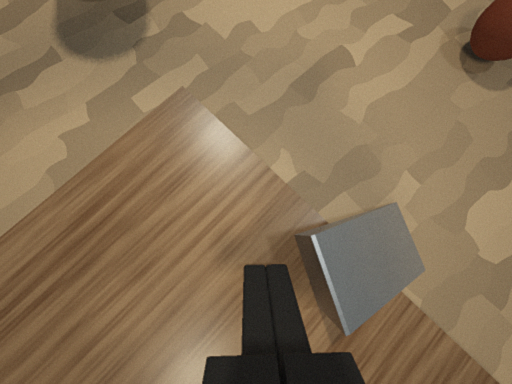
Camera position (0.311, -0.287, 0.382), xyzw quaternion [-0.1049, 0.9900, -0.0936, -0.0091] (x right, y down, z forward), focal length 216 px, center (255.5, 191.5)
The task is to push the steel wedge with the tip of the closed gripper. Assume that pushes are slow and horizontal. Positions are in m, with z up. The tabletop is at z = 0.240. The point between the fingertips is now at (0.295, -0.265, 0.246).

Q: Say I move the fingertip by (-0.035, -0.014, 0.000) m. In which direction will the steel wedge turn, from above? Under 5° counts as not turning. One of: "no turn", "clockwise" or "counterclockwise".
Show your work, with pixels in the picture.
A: The push goes from (265, 274) to (325, 263).
In the picture, it goes mostly right.
The center of mass is at (353, 259). Projected to the push's height, it's at (347, 258).
The push's line passes through the center of mass.
Pushing right, through the center of mass, slides it with almost no turn.
Answer: no turn
